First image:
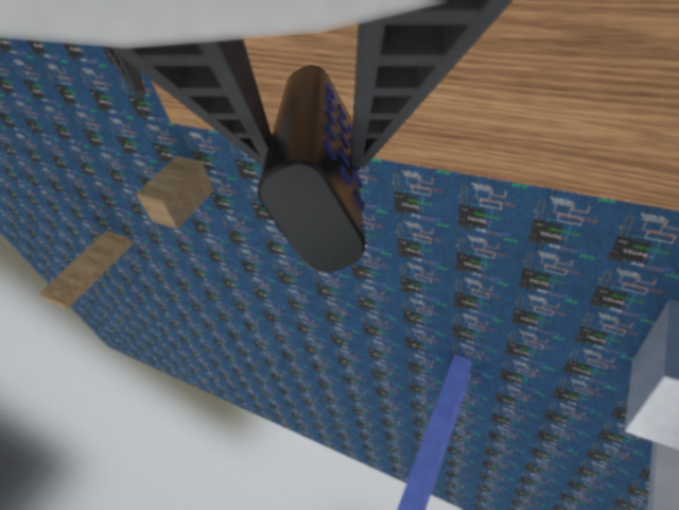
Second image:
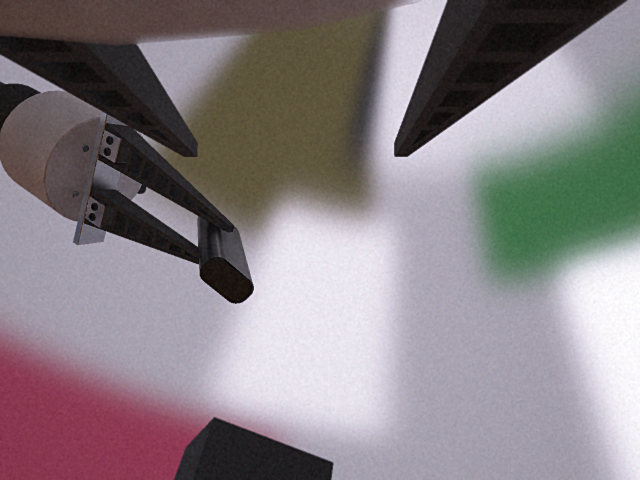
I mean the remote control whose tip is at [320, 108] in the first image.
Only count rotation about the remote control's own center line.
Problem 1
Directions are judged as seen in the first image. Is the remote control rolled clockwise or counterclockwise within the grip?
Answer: counterclockwise
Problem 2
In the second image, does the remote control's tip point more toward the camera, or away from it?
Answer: toward
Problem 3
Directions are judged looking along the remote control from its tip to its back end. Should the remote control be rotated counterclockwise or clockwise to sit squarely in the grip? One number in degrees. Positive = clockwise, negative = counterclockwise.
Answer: -28
